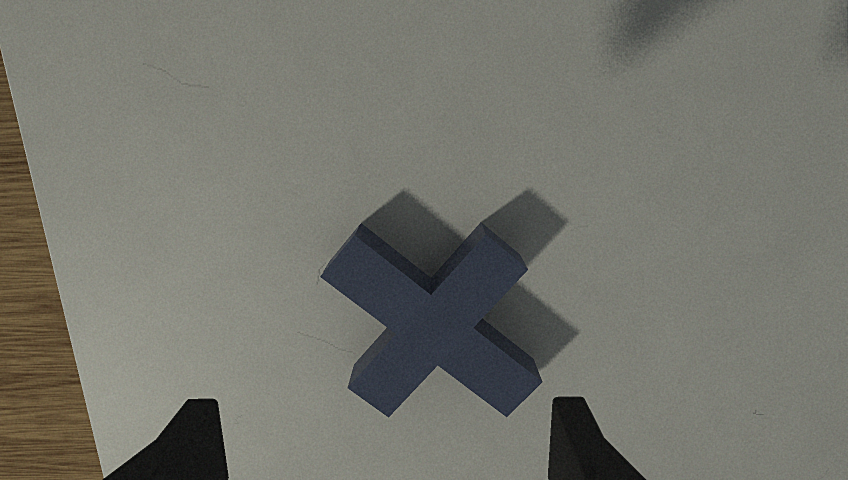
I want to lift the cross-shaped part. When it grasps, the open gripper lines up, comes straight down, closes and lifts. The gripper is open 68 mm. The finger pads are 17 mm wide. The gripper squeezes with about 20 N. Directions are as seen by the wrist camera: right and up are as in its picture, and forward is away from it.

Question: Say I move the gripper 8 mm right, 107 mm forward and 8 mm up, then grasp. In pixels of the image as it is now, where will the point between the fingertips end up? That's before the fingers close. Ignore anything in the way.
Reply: (423, 321)

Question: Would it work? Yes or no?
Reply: Yes

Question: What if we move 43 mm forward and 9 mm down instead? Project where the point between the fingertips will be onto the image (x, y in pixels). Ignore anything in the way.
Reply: (396, 413)

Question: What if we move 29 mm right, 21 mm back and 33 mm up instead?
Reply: (551, 289)

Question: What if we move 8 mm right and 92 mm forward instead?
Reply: (423, 346)

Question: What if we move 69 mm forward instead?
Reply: (400, 360)

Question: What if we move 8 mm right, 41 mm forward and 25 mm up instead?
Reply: (423, 298)

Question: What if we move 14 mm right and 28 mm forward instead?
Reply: (446, 398)

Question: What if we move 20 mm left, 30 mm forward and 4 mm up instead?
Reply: (318, 379)
